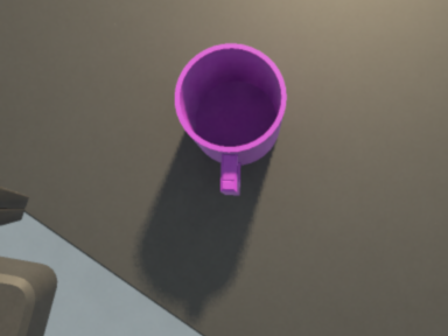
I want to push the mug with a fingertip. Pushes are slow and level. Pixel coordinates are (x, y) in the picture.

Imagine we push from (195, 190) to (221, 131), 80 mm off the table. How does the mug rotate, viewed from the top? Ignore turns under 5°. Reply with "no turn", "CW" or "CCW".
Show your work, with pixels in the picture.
In the picture, it goes mostly up.
The center of mass is at (234, 119). Projected to the push's height, it's at (231, 109).
The push's line passes through the center of mass.
Pushing up, through the center of mass, slides it with almost no turn.
Answer: no turn
